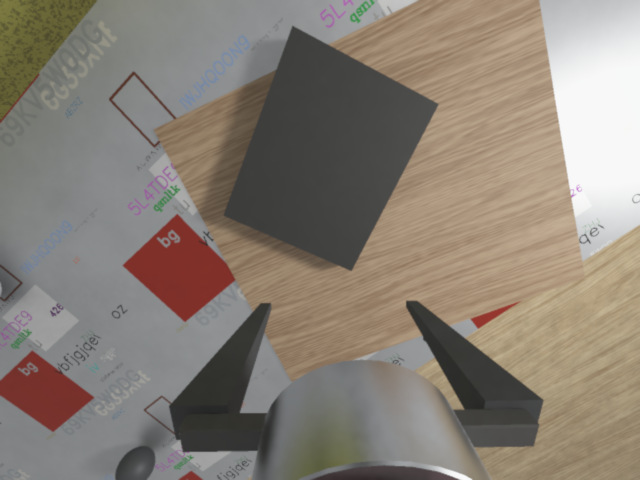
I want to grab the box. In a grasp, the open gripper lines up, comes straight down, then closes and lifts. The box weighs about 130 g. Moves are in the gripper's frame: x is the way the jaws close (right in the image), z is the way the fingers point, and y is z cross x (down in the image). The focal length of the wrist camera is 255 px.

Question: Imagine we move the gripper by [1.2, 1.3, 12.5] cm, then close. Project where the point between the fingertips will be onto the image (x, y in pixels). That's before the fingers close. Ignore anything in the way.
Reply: [341, 256]

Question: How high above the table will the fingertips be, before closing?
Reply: 0.8 cm

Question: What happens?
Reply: It slips out as the fingers close.
